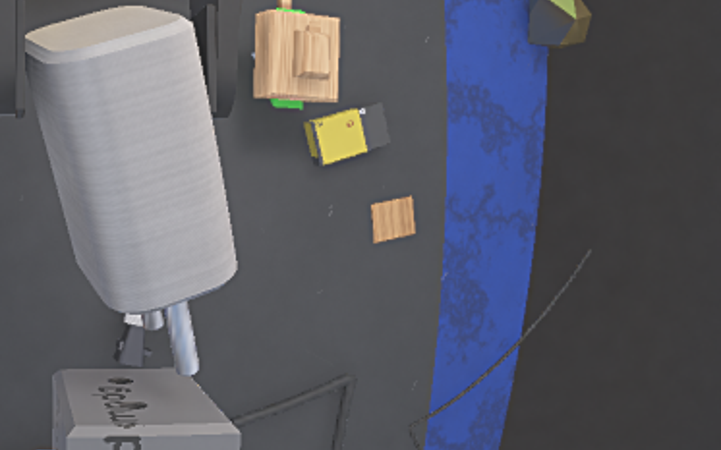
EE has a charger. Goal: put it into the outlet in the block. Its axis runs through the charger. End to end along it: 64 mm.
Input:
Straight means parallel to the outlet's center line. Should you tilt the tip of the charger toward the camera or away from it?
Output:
toward

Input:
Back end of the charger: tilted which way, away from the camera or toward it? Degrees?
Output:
Toward the camera, 22°

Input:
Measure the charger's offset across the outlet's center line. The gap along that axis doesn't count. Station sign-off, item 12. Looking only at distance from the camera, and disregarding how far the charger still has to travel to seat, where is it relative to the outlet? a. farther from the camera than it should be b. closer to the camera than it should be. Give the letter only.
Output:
b

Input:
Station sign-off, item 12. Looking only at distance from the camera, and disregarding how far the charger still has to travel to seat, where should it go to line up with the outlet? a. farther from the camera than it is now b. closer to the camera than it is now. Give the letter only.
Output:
a

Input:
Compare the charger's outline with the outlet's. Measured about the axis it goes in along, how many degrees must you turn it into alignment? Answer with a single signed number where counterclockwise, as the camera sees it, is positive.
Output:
-8 degrees

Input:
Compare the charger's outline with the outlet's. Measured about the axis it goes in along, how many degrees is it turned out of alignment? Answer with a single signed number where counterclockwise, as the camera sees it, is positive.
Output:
+8 degrees

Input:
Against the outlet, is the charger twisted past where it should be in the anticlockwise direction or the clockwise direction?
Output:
anticlockwise

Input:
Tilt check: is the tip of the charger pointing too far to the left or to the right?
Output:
right

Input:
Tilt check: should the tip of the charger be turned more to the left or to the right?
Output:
left

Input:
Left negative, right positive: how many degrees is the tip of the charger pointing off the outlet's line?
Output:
12°

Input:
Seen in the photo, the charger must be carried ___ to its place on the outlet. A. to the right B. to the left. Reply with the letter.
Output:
B

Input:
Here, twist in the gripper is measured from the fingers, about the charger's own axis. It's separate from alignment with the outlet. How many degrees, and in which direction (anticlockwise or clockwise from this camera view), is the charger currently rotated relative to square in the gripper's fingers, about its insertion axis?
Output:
11°, anticlockwise

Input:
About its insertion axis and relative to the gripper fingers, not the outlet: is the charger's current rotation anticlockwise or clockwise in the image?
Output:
anticlockwise
